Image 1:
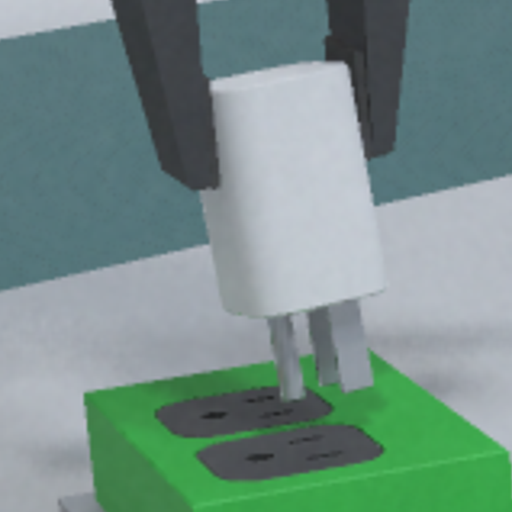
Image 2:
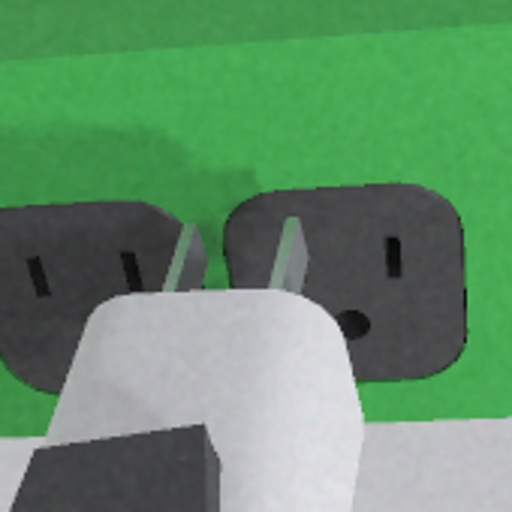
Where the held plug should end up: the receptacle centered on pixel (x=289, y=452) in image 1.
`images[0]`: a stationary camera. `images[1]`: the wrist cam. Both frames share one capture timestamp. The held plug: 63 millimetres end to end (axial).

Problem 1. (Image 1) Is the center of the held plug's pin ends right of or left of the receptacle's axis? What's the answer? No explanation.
Right
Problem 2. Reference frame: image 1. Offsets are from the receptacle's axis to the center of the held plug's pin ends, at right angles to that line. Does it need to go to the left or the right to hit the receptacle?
left
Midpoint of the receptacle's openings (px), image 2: [347, 291]
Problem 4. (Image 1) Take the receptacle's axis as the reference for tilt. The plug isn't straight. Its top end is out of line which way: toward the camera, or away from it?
away
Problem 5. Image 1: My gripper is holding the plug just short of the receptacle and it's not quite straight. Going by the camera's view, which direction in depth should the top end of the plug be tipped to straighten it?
Toward the camera
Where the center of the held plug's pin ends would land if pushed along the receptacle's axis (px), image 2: [261, 232]
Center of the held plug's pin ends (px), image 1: [322, 393]
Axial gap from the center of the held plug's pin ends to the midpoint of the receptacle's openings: 0.76 cm
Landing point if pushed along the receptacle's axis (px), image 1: [326, 430]
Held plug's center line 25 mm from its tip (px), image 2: [217, 420]
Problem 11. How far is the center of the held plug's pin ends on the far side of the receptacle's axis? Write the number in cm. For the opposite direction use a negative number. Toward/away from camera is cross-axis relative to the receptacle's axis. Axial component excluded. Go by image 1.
+1.24
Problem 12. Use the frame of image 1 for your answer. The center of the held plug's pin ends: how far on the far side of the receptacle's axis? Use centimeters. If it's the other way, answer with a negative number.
+1.24
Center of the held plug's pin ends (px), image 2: [256, 270]
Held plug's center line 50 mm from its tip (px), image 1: [275, 140]
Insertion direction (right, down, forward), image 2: [0.06, -0.71, 0.71]
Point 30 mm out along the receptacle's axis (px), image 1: [274, 300]
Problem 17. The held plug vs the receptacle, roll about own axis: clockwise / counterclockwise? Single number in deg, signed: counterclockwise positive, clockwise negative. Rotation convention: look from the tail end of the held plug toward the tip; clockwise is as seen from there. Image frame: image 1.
+5
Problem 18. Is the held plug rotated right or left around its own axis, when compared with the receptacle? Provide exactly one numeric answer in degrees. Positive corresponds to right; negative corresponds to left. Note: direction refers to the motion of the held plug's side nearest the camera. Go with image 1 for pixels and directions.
+5
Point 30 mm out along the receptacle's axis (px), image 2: [339, 455]
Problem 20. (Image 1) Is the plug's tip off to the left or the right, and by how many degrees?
The right, 5°
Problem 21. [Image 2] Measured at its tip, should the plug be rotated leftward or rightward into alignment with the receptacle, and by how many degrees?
Leftward, 5°
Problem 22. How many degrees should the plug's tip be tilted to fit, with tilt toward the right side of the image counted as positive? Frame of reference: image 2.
-5°
